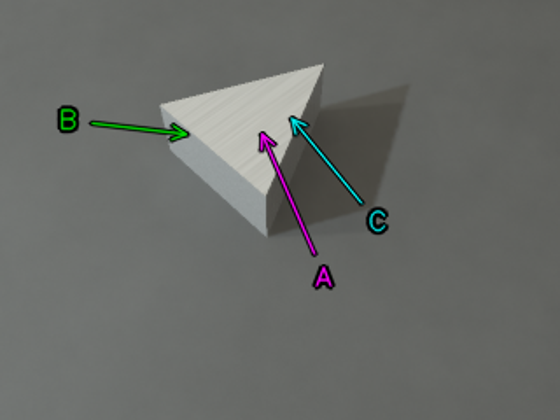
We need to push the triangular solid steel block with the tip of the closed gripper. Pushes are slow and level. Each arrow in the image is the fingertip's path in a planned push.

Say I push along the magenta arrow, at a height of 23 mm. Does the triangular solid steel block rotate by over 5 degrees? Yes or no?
Yes
